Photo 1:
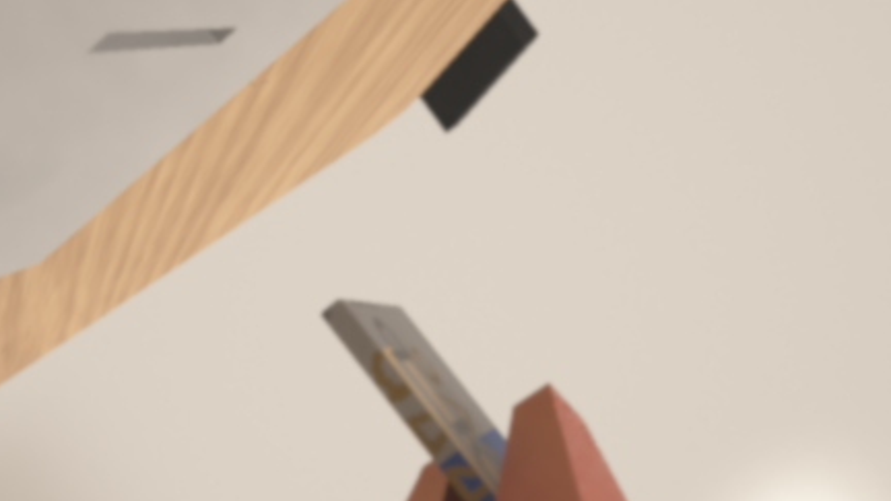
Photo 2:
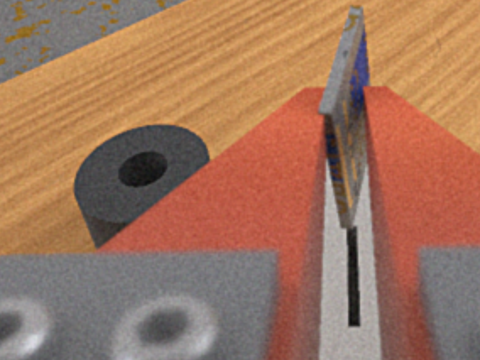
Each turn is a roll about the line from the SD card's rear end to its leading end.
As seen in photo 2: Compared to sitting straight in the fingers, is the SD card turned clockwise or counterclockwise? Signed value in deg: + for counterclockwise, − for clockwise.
-12.6

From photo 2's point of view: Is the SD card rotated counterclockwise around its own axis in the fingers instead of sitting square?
No

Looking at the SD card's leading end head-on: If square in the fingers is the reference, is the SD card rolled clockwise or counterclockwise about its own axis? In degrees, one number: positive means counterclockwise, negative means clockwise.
+12.6

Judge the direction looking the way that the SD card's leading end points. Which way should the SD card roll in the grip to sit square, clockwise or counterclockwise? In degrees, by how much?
Counterclockwise, 12.6°
